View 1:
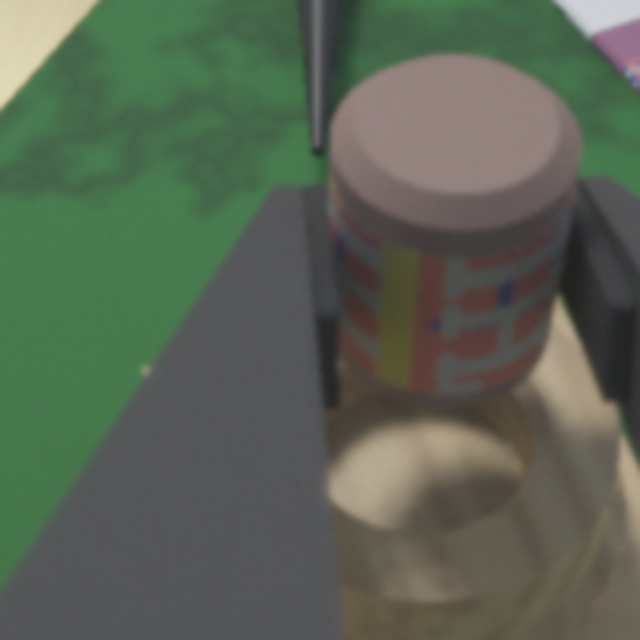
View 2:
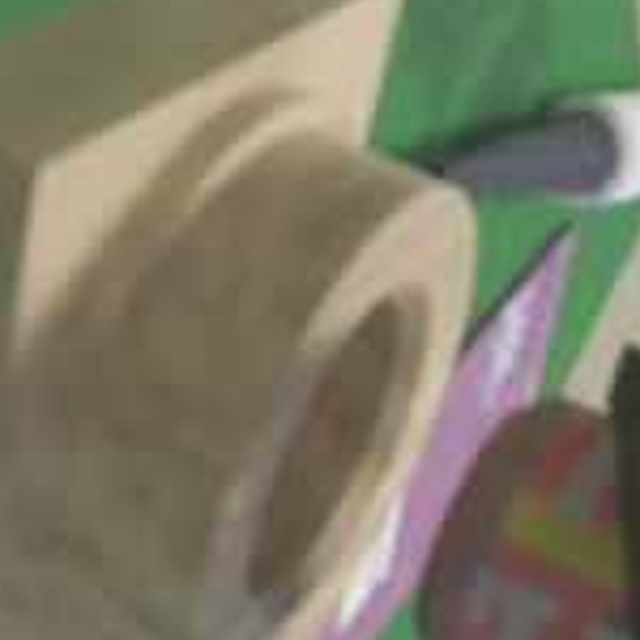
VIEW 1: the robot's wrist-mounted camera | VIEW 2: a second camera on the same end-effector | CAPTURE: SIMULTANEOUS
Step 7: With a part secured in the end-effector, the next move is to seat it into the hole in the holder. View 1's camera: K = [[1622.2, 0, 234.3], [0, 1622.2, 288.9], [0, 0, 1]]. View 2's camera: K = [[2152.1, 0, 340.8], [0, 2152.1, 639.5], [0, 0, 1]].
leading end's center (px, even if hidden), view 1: [437, 333]
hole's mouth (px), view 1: [418, 426]
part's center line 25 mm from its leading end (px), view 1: [454, 141]
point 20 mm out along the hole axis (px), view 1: [429, 290]
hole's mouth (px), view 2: [341, 457]
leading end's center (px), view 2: [470, 519]
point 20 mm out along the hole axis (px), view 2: [608, 582]
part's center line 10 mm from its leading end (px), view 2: [601, 581]
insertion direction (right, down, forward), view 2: [-0.87, -0.43, 0.24]
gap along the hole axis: 9 mm
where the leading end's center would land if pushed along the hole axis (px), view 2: [357, 466]
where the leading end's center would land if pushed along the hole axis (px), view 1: [432, 391]
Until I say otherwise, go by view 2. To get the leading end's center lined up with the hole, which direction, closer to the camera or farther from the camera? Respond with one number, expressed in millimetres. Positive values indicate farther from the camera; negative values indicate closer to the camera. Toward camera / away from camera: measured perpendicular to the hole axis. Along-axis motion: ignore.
-5
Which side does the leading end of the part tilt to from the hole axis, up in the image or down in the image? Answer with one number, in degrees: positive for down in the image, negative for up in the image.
0
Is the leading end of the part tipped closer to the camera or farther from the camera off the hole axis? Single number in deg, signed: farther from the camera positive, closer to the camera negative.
0
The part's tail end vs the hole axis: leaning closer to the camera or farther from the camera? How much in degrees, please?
0 degrees
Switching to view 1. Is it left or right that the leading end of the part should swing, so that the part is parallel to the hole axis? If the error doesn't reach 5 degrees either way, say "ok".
ok
